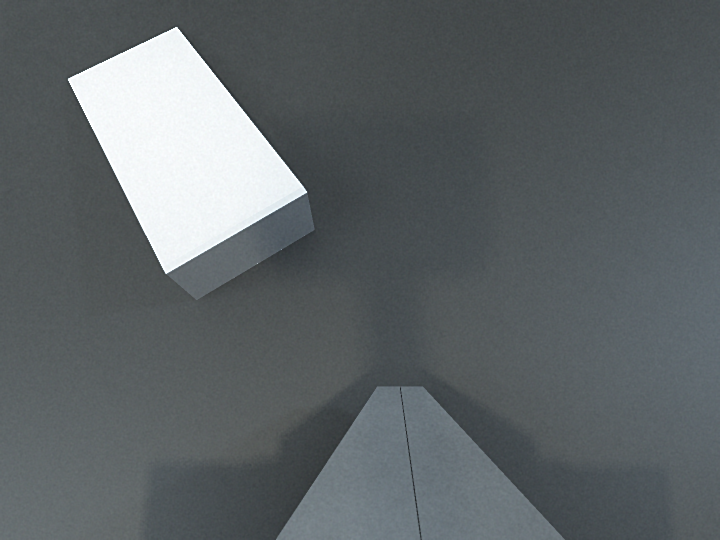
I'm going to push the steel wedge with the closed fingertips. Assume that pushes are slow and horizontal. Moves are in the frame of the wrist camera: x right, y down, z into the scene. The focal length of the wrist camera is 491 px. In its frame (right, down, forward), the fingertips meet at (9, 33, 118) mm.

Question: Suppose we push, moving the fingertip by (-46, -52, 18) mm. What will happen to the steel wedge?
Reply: It slides along with almost no turn.

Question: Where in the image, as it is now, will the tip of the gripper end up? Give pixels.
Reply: (225, 200)
